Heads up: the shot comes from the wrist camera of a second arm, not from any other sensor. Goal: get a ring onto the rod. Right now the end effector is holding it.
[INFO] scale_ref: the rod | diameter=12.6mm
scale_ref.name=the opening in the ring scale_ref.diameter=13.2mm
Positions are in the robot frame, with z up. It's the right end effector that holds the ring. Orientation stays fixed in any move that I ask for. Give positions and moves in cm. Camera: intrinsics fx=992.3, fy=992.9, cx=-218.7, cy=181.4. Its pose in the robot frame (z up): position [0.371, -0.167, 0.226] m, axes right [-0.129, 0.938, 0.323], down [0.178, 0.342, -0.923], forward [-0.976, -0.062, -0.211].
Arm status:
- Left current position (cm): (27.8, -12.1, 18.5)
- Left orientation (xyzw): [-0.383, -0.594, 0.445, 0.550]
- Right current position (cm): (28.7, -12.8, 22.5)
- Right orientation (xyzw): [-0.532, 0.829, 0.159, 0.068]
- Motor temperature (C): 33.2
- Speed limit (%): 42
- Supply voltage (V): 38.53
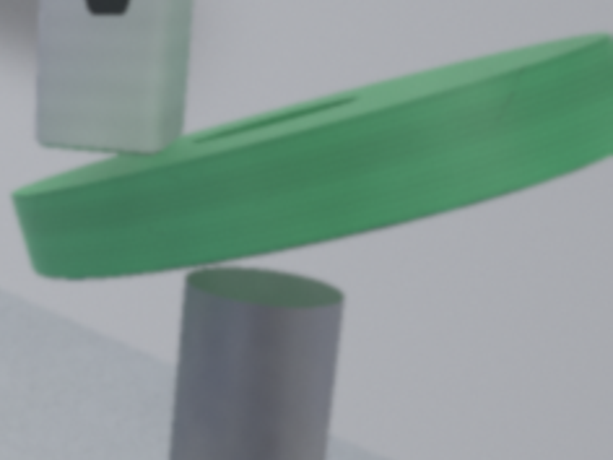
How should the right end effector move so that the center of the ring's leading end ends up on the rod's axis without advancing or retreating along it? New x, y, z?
(28.4, -12.9, 22.5)
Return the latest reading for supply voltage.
38.53 V
